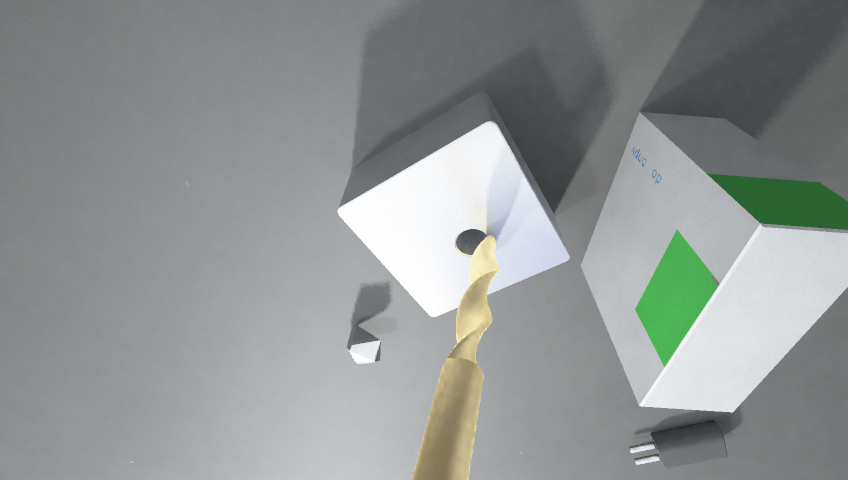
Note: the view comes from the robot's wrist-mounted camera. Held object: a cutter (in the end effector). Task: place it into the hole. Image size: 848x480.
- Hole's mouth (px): (472, 243)
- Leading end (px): (489, 247)
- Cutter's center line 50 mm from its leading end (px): (470, 333)
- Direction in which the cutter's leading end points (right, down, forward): [0.24, -0.49, 0.84]
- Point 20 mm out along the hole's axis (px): (476, 277)
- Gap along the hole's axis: 2.0 mm
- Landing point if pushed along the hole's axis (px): (488, 244)
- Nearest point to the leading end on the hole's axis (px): (472, 246)

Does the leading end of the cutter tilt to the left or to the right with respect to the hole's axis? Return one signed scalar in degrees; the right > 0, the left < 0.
+10.7

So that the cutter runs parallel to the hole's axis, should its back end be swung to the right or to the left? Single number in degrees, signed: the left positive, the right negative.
-10.7

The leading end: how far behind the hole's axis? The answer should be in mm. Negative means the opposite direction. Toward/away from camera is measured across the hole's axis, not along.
+1.5

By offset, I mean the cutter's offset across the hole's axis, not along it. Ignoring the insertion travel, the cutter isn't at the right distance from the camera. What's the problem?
It's too far from the camera.

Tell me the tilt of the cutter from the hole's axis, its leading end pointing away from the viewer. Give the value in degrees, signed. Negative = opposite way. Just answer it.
+8.5
